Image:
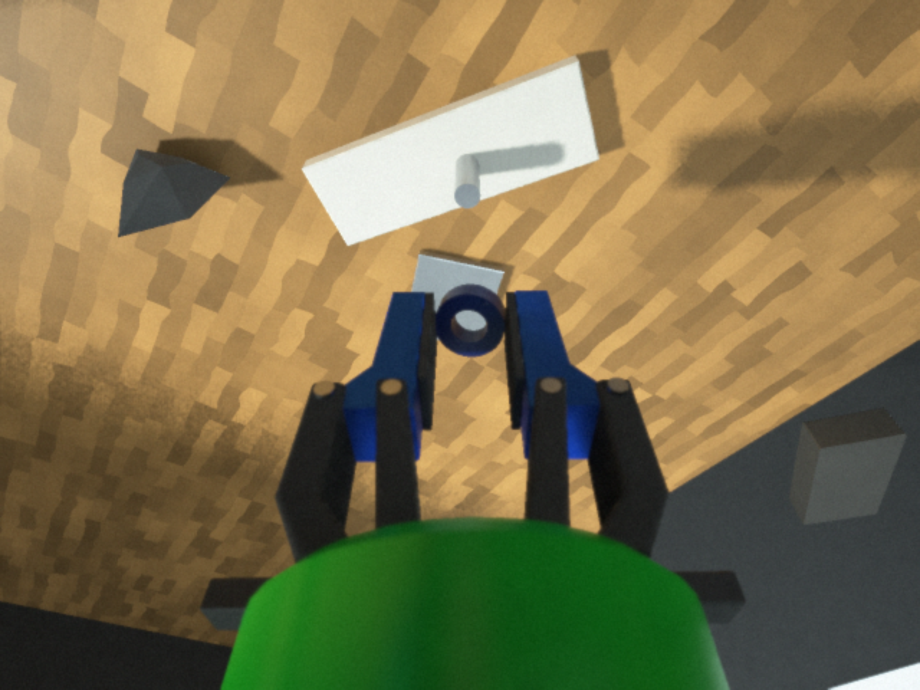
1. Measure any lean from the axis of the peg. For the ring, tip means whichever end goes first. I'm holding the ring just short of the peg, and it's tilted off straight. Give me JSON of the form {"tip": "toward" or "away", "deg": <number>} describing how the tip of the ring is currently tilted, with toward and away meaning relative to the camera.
{"tip": "away", "deg": 11}
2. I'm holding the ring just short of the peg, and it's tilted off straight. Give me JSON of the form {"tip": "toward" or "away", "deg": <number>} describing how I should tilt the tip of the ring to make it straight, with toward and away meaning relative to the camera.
{"tip": "toward", "deg": 11}
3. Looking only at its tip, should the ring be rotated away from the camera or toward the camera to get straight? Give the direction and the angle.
Toward the camera, 11°
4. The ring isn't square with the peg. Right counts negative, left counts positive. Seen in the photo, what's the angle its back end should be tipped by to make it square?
-8°
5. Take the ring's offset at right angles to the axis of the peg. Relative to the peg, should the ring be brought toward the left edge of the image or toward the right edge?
It should be brought toward the left edge.
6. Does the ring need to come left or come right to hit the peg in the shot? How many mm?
Left, 1.2 mm
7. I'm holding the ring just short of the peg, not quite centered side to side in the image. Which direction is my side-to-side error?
Rightward.
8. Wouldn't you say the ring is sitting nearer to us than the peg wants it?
No
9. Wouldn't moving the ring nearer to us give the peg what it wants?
Yes
